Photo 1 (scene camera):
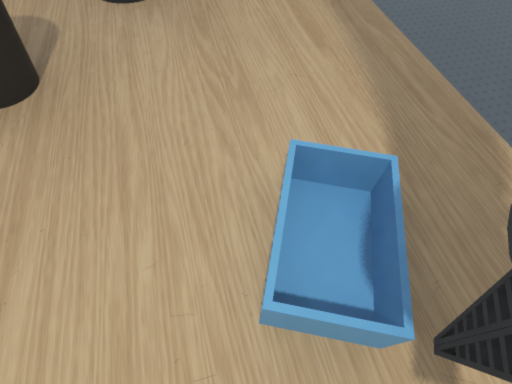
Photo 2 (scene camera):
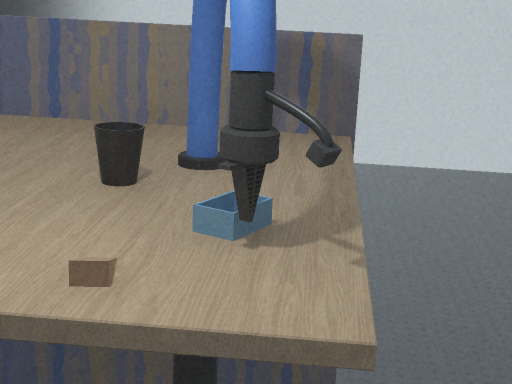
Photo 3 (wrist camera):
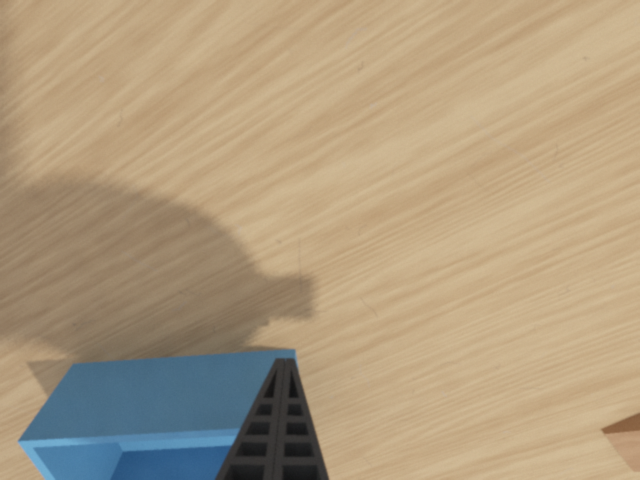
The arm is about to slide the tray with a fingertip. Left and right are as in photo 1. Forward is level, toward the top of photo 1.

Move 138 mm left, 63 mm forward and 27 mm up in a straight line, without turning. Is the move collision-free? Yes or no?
No
